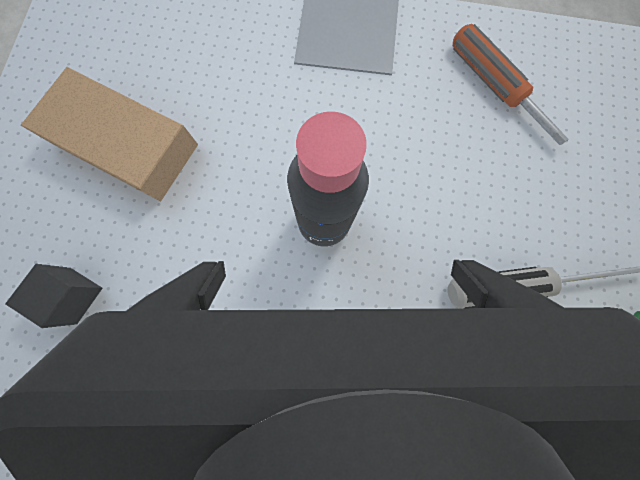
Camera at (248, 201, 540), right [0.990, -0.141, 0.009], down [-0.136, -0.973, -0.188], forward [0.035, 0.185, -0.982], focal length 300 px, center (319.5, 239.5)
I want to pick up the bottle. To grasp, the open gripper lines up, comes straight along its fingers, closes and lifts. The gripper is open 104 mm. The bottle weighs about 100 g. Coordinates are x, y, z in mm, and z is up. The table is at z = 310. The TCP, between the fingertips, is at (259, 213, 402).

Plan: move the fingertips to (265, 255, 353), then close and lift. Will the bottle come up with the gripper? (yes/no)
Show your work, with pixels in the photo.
Open fingertips: (251, 210) and (412, 209)
Their height above the table: 43 mm
Way in: clear.
The fingers overlap it by 34 mm from their tips.
Width at the pads: 41 mm
Once gripped, the pads press on it head-on.
Weight: about 100 g
Center of mass: (326, 198)
The pads can hold that.
Answer: yes
